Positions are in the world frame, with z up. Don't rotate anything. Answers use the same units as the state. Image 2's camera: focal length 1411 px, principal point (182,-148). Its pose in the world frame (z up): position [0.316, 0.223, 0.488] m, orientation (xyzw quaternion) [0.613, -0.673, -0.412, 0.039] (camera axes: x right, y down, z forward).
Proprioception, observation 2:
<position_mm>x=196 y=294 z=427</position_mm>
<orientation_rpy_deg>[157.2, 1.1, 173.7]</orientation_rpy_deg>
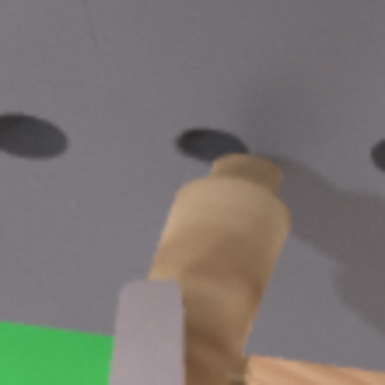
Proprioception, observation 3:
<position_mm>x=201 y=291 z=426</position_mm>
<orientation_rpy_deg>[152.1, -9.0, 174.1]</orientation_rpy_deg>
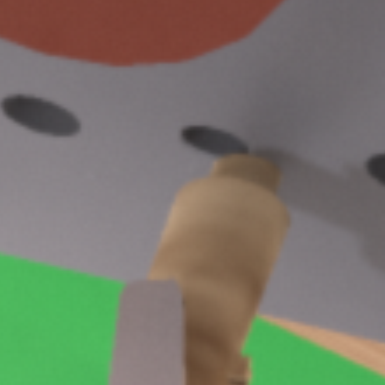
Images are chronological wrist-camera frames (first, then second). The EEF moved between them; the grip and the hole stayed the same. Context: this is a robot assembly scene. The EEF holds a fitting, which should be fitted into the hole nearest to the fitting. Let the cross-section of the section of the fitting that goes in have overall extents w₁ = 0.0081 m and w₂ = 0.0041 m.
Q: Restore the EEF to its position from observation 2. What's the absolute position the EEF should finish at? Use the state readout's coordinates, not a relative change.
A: x=196 y=294 z=427
